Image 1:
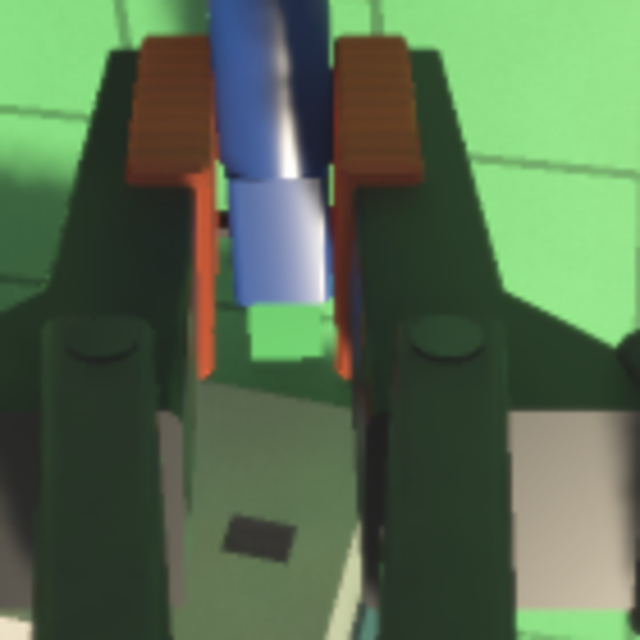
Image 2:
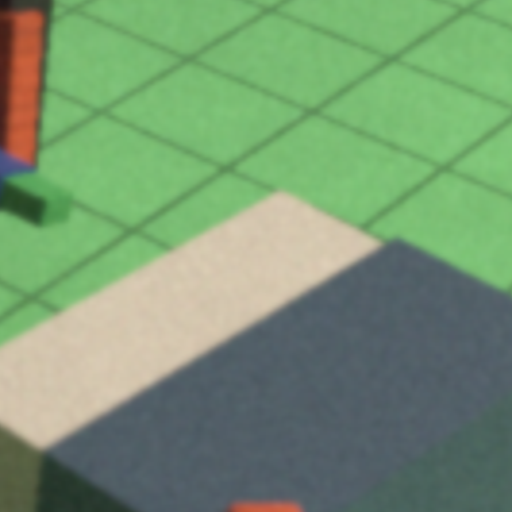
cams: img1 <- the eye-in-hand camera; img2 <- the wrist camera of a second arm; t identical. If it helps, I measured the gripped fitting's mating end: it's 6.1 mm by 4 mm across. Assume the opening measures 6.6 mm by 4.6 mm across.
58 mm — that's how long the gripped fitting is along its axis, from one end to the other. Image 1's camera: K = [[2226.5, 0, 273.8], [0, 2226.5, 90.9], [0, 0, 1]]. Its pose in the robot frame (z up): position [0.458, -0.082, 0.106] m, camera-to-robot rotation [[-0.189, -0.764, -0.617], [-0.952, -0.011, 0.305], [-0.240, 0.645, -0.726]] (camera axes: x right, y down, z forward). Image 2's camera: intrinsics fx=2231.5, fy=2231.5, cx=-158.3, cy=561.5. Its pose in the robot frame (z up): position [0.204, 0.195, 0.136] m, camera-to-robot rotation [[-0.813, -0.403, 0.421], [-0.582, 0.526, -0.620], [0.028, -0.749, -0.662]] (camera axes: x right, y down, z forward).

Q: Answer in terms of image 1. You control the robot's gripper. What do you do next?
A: Swing the gripped fitting's rear end 2.6° right and 2.2° closer to the camera, pivoting on its tip. Turn it 14.2° clockwise, as seen from its rear end. Shift the gripped fitting 3 mm left and 1 mm farther from the camera. Then slide it straight in.
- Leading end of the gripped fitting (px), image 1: (287, 342)
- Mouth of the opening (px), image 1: (259, 538)
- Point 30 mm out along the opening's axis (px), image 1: (258, 327)
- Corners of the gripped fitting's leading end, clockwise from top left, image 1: (252, 326), (321, 324), (322, 357), (252, 360)
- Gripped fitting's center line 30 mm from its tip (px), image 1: (272, 75)
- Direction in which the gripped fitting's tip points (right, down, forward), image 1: [0.04, 0.77, 0.63]
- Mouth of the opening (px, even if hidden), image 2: (217, 317)
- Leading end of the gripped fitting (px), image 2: (57, 210)
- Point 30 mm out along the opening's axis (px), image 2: (37, 215)
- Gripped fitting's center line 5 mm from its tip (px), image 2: (28, 196)
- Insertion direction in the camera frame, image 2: [0.68, 0.50, -0.53]
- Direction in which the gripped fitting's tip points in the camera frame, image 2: [0.72, 0.45, -0.52]
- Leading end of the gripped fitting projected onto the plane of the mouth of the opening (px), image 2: (230, 308)
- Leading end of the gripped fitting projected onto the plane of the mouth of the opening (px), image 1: (285, 545)
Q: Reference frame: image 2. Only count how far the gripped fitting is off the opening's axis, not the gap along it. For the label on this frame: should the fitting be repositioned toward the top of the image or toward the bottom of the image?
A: Bottom
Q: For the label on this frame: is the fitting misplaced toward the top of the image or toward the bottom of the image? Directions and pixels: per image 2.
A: Top
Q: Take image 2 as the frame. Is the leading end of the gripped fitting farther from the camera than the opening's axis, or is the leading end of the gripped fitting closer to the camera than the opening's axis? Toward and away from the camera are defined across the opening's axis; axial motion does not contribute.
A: Farther
